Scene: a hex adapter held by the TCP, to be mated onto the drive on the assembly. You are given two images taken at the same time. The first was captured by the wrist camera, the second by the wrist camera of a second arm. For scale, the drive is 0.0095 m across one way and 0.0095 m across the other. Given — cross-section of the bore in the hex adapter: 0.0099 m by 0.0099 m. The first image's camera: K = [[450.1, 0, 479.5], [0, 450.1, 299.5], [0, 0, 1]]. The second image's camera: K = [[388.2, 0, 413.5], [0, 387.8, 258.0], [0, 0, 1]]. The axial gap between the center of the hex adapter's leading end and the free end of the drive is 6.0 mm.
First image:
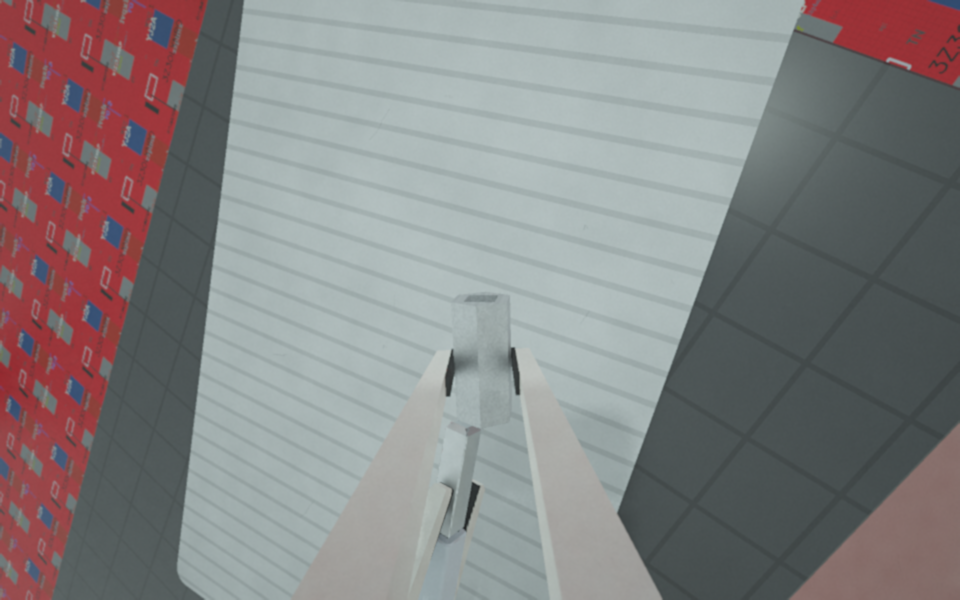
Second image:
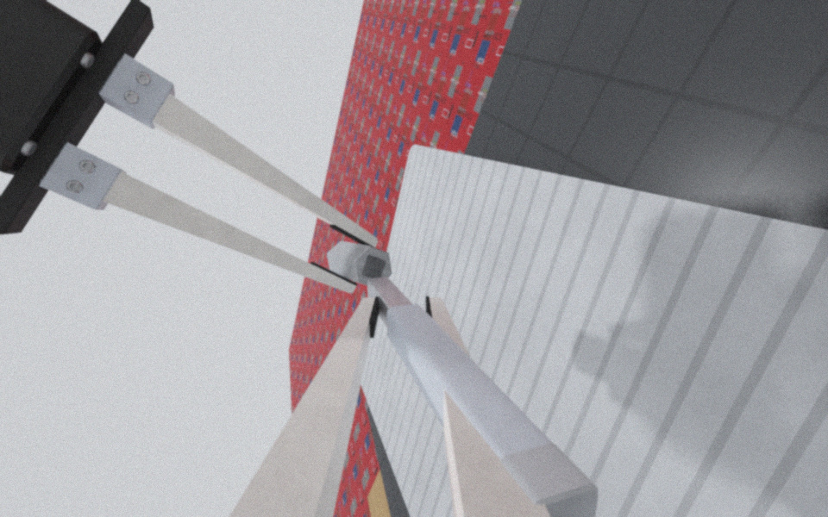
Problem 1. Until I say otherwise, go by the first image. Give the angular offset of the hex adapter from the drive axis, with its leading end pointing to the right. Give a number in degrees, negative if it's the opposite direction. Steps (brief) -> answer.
Leading end at [485, 414]
30 mm back along its center line: [482, 330]
If it were straight, that would be at [500, 329]
The difference has a component of 18.1 px to the left
At about 3.03 px/mm, that's 18.1 / 3.03 = 6.0 mm
Its back end leans asin(6.0 / 30) = 12° that way, so its leading end points to the right
Answer: 12
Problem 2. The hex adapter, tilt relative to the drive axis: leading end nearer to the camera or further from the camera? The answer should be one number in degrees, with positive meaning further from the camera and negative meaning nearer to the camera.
7
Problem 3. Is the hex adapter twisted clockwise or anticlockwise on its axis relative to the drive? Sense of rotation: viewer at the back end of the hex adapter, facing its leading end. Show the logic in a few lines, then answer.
Across its leading end, its midline runs from [459, 413] to [510, 415]
Matched to the drive, that would run from [464, 408] to [507, 420]
So it's rolled about 25° anticlockwise
Answer: anticlockwise
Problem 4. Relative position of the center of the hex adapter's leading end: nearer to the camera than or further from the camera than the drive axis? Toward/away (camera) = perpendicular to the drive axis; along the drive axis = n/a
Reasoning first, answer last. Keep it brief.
The first image: leading end at [485, 414], drive at [464, 423]
The second image: leading end at [373, 267], drive at [377, 286]
Let g be the gap along the axis, d the offset away from the first image's camera, and s the offset to the right in the first image
s ≈ 6.4 mm
In the first image it looks 4.1 mm out along the axis: 0.92 g + 0.38 d - 0.01 s = 4.1
In the second image it looks 7.8 mm out along the axis: 0.37 g - 0.83 d + 0.41 s = 7.8
Solving: g = 6.0 mm, d = -3.6 mm
Answer: nearer
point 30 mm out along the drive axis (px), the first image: [479, 340]
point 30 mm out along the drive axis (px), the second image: [364, 269]
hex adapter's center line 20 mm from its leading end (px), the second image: [357, 263]
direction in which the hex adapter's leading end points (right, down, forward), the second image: [0.50, 0.10, -0.86]
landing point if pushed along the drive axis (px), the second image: [376, 271]
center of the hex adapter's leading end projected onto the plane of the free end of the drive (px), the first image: [482, 430]
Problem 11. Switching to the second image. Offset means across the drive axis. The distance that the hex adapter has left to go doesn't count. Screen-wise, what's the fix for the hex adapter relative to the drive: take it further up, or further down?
Take it further down on the screen.
